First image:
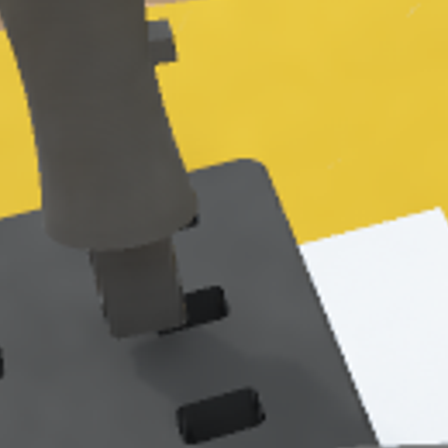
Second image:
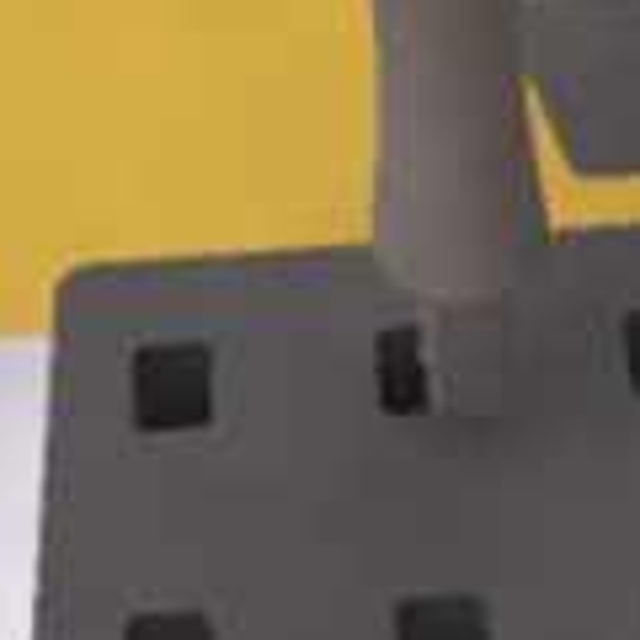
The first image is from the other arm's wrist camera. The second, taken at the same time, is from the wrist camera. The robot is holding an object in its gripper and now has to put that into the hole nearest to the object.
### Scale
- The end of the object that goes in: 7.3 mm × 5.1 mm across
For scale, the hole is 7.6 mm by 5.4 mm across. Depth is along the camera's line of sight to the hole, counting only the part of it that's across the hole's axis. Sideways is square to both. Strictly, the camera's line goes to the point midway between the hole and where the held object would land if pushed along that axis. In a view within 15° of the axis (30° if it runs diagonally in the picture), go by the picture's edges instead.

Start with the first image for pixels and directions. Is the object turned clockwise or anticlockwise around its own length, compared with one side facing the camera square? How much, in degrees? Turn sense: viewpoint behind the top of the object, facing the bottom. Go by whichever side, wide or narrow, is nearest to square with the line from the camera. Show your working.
Across its bottom, its midline runs from [106, 324] to [185, 308]
Square to the camera, that would run from [106, 324] to [185, 309]
So it's rolled about 1° anticlockwise
=> 1 degree anticlockwise

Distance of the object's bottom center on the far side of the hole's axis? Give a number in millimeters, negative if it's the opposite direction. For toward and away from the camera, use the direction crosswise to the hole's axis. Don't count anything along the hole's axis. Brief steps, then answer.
The first image: bottom at [146, 316], hole at [188, 310]
The second image: bottom at [468, 379], hole at [418, 369]
Let g be the gap along the axis, d the offset away from the first image's camera, and s the offset to the right in the first image
s ≈ -3.9 mm
In the first image it looks 0.5 mm out along the axis: 0.78 g + 0.62 d + 0.01 s = 0.5
In the second image it looks 3.0 mm across the axis (right is positive): -1.0 d - 0.05 s = 3.0
Solving: g = 2.9 mm, d = -2.8 mm
=> -2.8
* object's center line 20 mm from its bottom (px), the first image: [103, 133]
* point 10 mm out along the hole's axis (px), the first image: [161, 229]
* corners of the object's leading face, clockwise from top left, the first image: [103, 308], [180, 293], [190, 325], [110, 341]
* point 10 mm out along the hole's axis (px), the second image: [410, 257]
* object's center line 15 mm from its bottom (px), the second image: [457, 186]
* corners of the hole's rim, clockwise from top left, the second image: [373, 329], [456, 323], [465, 411], [379, 416]
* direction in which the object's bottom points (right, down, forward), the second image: [0.11, 0.82, 0.56]
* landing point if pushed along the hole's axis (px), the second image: [470, 411]
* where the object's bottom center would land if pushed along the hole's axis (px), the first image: [154, 339]

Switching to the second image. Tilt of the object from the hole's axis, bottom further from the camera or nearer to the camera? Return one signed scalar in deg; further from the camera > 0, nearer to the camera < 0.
-5

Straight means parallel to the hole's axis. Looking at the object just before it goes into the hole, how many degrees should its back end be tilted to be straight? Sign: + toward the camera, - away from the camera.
+5°
